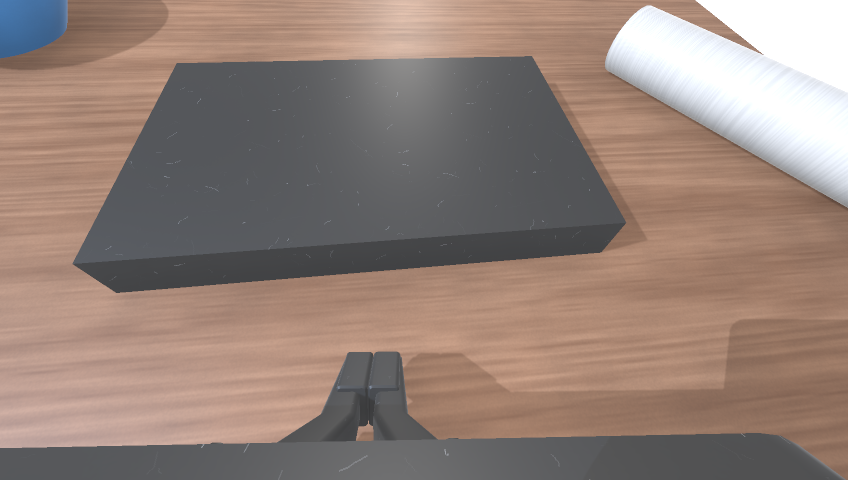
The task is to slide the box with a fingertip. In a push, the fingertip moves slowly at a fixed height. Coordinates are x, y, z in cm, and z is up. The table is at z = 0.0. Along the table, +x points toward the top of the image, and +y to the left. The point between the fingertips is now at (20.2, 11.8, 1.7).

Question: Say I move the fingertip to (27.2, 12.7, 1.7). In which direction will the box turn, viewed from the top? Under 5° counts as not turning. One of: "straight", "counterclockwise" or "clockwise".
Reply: straight

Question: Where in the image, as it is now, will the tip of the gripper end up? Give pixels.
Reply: (363, 200)

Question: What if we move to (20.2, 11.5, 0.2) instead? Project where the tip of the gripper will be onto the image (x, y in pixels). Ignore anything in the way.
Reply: (384, 380)

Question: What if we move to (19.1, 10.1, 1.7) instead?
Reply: (427, 411)
